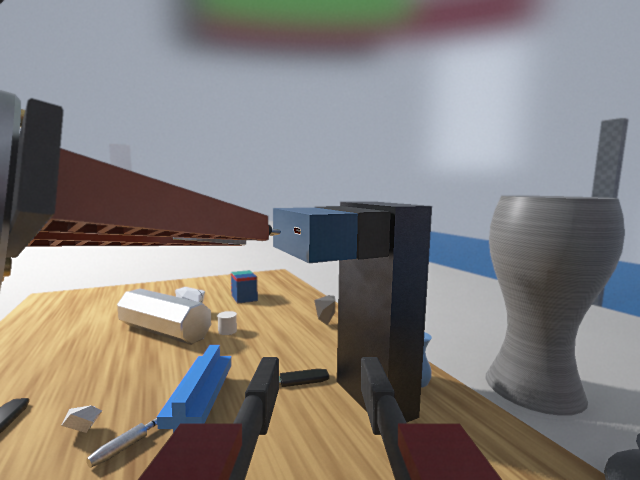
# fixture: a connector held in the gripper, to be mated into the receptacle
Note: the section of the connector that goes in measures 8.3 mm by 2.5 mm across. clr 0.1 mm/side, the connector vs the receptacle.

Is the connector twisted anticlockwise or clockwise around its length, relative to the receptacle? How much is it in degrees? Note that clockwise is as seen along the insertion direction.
Can't tell exactly from this view: somewhere between 8° anticlockwise and 36° anticlockwise. A closer look or another angle would help.
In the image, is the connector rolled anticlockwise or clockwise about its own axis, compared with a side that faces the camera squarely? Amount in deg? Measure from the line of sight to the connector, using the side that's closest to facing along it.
Hard to tell from this view: somewhere between 2° clockwise and 27° anticlockwise. I'd look again from closer, or from another side.
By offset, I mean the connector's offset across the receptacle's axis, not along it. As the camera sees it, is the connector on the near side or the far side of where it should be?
the far side
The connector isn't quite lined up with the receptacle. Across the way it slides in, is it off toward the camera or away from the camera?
away
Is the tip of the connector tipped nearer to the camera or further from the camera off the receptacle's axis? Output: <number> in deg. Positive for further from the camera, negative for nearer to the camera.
17
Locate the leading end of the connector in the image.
[275, 232]
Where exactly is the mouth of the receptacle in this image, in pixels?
[297, 230]
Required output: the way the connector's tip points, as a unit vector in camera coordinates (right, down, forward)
[0.72, 0.08, 0.69]
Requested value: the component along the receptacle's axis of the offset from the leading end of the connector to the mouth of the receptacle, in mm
10.7 mm
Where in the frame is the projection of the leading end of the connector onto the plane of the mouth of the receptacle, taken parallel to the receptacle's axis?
[295, 231]
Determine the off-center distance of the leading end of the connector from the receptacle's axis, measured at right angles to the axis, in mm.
2.2 mm
